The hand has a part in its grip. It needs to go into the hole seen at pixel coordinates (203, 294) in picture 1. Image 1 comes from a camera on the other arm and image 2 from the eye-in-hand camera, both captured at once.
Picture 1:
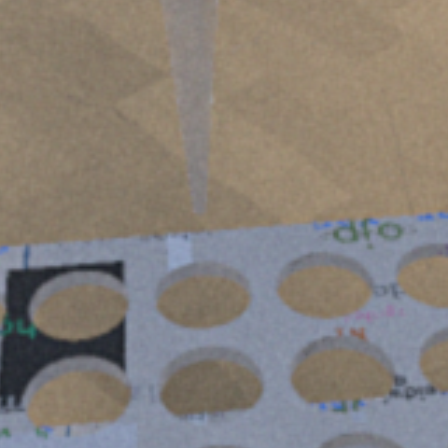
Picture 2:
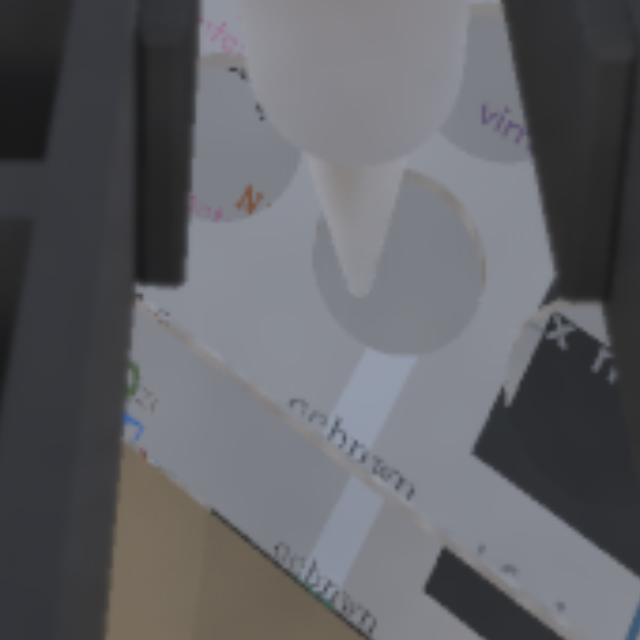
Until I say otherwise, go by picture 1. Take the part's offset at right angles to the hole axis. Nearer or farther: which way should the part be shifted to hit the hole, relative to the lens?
Nearer

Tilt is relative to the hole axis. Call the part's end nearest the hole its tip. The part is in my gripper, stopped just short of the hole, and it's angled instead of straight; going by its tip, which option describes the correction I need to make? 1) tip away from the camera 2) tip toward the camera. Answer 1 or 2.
1

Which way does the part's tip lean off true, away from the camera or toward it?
Toward

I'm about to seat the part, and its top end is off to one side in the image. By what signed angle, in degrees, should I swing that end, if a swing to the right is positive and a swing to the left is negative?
-2°
